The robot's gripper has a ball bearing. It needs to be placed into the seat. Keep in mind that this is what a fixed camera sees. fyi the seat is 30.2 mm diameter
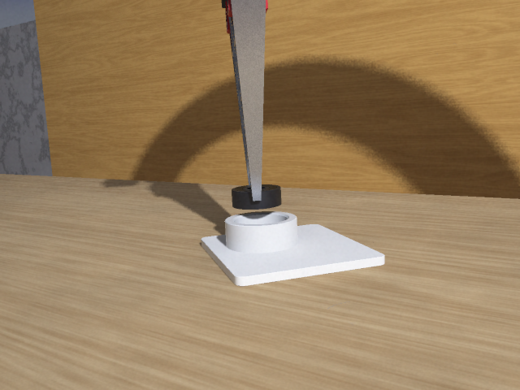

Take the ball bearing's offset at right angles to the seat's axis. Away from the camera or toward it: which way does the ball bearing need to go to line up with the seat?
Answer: toward

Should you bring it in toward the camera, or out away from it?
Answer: In toward the camera

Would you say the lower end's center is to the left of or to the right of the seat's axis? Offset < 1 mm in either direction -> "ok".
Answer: Left

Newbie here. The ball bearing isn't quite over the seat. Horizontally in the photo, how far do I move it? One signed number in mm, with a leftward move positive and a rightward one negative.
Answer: -1.8 mm

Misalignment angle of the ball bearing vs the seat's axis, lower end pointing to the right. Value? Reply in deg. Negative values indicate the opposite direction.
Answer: 0

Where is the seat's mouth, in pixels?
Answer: x=260, y=218

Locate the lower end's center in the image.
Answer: x=256, y=204

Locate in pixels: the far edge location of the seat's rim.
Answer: x=260, y=213

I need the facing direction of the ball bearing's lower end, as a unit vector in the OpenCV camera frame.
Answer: [0.06, 0.99, 0.15]

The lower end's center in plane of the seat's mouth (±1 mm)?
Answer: No

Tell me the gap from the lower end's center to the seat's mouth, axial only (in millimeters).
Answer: 4.8 mm

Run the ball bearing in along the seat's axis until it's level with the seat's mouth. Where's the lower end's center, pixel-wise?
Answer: x=257, y=212
